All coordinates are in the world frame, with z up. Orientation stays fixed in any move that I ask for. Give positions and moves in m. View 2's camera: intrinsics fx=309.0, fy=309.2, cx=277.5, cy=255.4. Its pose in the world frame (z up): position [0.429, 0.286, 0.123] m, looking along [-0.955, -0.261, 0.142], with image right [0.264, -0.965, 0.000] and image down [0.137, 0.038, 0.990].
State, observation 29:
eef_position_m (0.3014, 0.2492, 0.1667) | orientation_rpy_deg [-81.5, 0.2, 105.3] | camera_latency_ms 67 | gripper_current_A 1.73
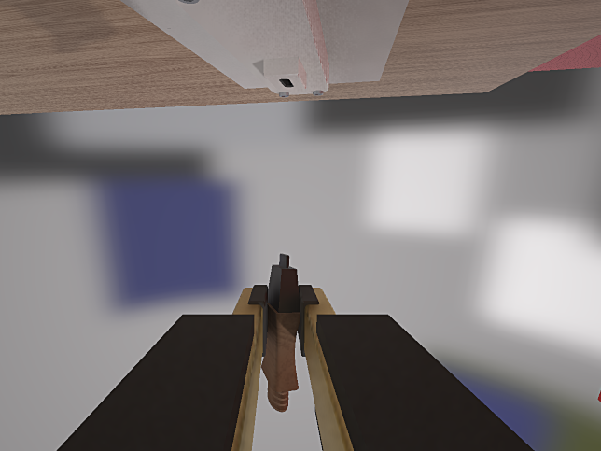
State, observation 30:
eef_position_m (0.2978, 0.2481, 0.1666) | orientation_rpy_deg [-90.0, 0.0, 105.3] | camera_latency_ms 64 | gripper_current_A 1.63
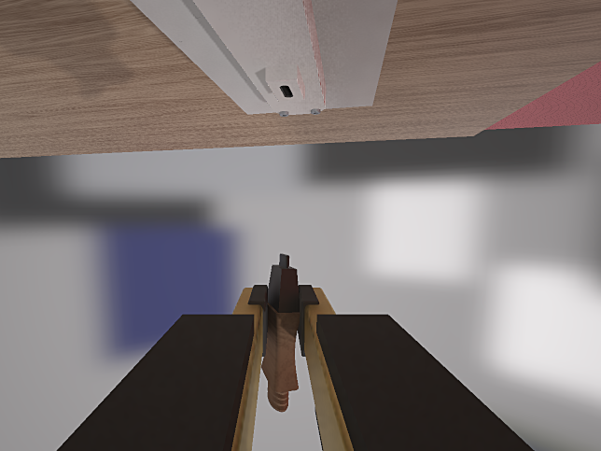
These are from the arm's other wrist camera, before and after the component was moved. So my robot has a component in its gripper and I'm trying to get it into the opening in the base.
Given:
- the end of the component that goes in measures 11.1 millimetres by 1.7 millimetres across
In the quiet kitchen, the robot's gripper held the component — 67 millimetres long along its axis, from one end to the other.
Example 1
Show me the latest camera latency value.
64 ms

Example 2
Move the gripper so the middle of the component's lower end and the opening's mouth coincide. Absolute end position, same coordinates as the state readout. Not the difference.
(0.2965, 0.2470, 0.0994)

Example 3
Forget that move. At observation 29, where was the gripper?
(0.3014, 0.2492, 0.1667)

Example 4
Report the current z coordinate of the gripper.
0.1666
